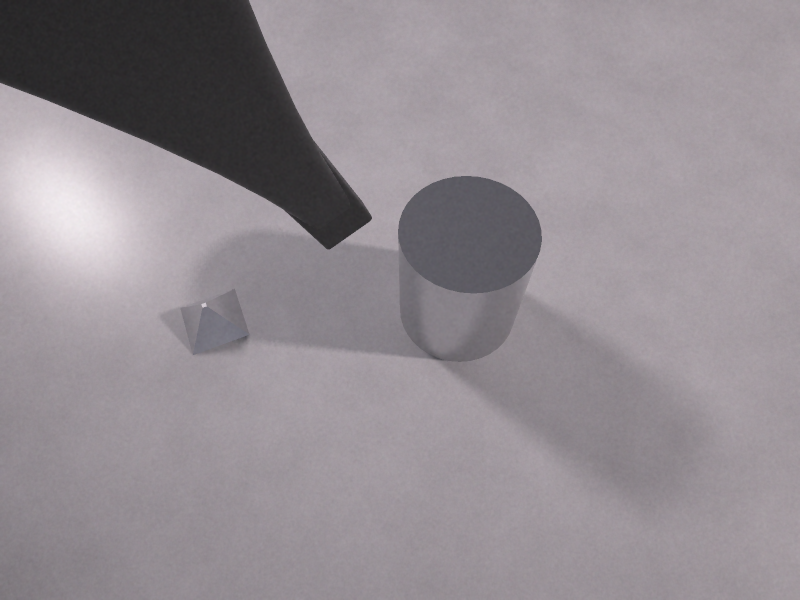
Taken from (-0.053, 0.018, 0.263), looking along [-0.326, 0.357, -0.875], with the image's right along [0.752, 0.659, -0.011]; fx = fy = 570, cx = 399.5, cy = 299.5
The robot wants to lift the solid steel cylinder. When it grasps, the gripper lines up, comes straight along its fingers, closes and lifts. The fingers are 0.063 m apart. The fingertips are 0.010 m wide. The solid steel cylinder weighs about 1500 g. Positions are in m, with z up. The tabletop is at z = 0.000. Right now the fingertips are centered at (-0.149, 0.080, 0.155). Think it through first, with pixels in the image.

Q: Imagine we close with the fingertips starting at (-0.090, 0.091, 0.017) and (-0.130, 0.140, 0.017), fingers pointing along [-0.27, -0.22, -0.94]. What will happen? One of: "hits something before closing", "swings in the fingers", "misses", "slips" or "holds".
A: Open fingertips: (452, 410) and (451, 287)
Their height above the table: 0.017 m
Way in: a finger hits the solid steel cylinder at (519, 225).
Answer: hits something before closing
